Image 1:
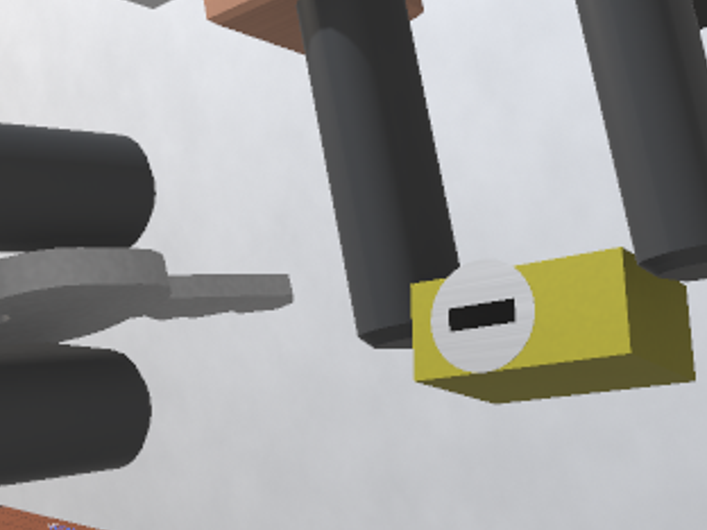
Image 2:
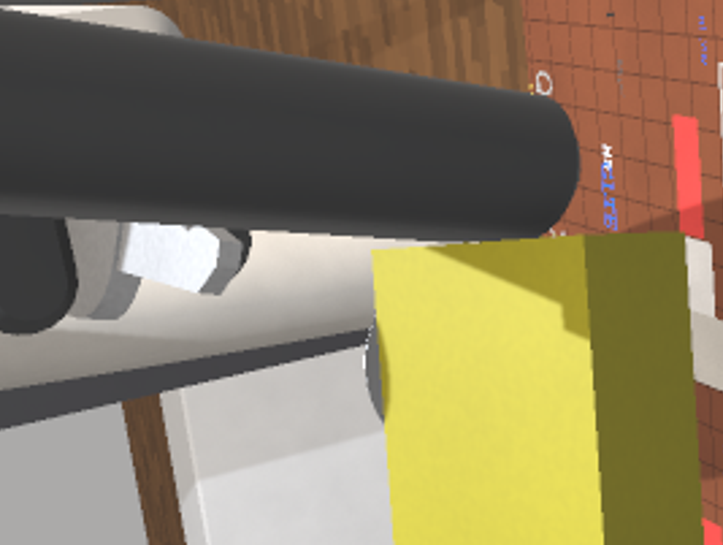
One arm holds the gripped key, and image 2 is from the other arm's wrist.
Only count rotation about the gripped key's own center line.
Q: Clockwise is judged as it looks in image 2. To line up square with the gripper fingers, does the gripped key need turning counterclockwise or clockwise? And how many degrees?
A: counterclockwise, 20 deg

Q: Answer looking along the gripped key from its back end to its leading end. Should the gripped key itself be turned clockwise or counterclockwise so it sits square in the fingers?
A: clockwise
